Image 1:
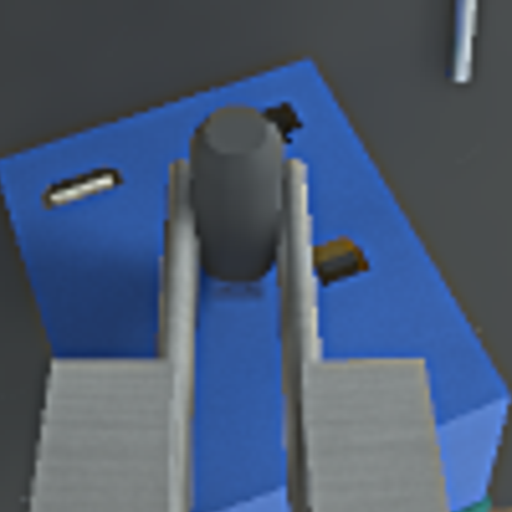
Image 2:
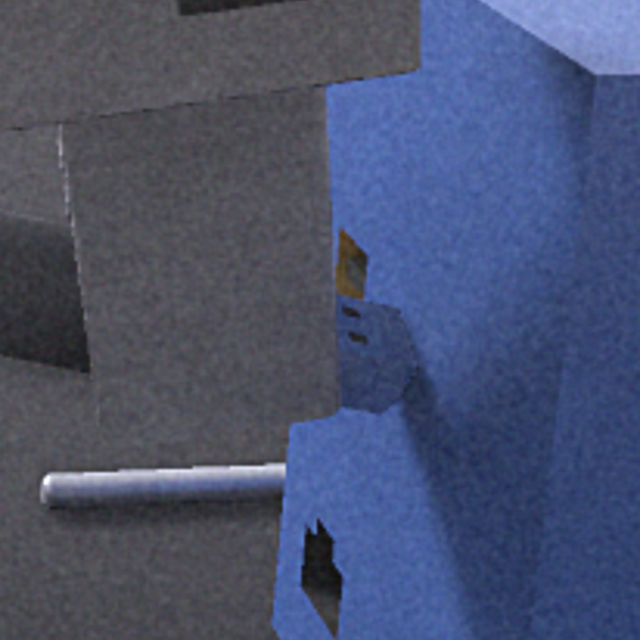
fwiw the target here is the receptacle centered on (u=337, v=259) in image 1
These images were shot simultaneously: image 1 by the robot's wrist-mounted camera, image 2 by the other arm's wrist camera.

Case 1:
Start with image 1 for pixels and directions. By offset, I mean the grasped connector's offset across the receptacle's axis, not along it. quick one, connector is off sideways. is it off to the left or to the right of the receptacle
to the left

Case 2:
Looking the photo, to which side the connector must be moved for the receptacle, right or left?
Right

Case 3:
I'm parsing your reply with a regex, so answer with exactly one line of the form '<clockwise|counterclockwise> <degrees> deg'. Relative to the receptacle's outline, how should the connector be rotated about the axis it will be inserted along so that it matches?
counterclockwise 21 deg

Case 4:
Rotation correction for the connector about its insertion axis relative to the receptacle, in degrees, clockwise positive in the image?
-21

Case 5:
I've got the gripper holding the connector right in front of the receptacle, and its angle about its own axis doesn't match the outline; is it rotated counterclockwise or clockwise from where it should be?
It's rotated 21° clockwise from where it should be.

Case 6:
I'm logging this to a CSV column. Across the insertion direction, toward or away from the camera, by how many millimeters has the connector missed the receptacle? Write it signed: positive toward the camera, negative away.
3.0

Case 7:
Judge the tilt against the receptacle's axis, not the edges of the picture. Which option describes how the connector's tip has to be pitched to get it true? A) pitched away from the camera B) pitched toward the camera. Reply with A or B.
B

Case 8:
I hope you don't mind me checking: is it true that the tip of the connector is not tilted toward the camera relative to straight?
Yes

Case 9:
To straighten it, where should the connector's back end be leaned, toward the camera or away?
It should be leaned away from the camera.

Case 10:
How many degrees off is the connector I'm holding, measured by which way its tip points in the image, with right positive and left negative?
-4°

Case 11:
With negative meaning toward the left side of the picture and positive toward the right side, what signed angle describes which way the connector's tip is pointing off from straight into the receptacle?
-4°

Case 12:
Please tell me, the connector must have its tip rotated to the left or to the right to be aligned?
To the right.
